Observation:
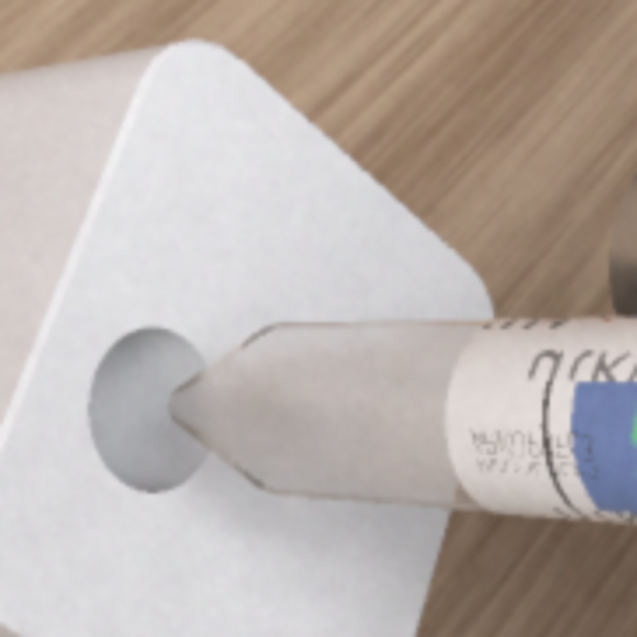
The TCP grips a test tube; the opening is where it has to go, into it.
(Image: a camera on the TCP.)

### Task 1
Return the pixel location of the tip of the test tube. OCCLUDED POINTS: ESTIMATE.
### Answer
(184, 405)
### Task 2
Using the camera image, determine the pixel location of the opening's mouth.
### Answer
(155, 410)
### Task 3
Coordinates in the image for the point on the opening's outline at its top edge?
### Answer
(155, 327)
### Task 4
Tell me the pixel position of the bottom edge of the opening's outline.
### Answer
(156, 492)
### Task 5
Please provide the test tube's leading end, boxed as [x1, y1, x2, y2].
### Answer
[168, 385, 200, 426]
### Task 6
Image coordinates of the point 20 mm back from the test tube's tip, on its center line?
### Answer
(340, 410)
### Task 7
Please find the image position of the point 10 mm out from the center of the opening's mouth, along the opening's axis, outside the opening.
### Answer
(230, 410)
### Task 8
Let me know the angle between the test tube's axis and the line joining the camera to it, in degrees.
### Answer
40
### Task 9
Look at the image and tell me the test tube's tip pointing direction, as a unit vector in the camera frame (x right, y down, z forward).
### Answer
[-0.81, -0.03, 0.58]
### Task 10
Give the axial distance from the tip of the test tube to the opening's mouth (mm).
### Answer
5.2
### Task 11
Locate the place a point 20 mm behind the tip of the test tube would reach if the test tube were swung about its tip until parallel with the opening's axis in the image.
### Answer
(347, 405)
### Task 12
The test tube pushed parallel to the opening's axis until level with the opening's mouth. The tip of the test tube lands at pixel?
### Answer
(146, 405)
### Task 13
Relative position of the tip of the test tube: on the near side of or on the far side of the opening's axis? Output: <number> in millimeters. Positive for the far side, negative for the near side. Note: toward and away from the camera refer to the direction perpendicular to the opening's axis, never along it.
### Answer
-1.2
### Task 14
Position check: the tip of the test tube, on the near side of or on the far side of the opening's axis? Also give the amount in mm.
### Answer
1.2 mm to the near side
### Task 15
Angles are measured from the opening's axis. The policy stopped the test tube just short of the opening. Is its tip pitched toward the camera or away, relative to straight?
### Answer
Its tip is pitched away from the camera.
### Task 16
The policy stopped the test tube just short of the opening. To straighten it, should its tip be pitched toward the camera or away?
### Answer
Its tip should be pitched toward the camera.
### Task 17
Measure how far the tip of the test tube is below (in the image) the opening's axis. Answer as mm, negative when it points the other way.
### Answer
-0.4
